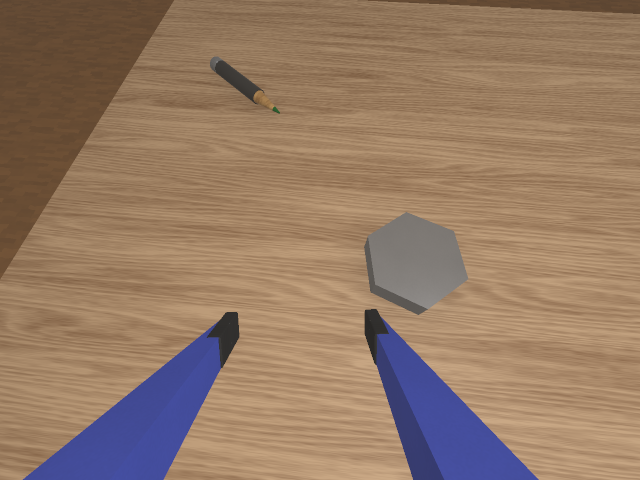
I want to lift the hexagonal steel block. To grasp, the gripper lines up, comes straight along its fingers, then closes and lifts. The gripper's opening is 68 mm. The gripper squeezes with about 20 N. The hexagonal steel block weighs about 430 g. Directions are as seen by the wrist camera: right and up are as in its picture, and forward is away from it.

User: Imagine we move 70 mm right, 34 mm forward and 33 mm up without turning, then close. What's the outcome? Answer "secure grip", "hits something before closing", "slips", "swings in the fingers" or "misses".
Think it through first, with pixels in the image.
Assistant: Open fingertips: (360, 259) and (462, 257)
Their height above the table: 13 mm
Way in: clear.
The fingers overlap it by 11 mm from their tips.
Width at the pads: 58 mm
Once gripped, the pads press on it head-on.
Weight: about 430 g
Center of mass: (412, 261)
The pads can hold that.
Answer: secure grip

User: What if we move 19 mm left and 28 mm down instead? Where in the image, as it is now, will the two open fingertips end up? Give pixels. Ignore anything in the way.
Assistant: (204, 375) and (329, 373)

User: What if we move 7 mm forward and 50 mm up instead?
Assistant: (242, 232) and (362, 230)
